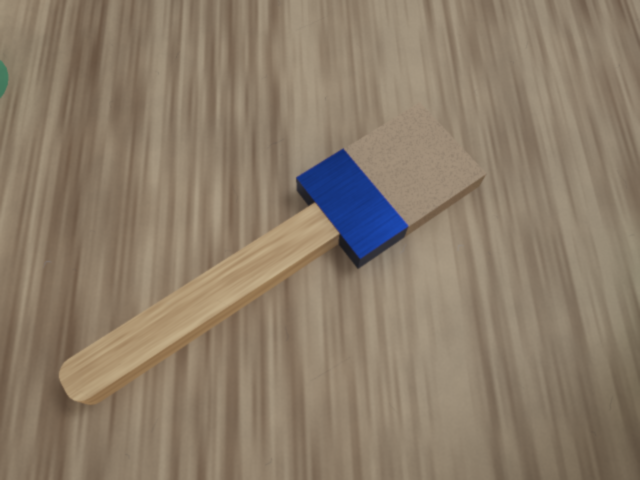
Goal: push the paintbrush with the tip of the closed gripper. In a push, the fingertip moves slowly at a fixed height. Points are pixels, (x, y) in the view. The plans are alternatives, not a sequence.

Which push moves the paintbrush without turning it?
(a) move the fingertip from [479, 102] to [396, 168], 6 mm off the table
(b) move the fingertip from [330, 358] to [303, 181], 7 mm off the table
(a)
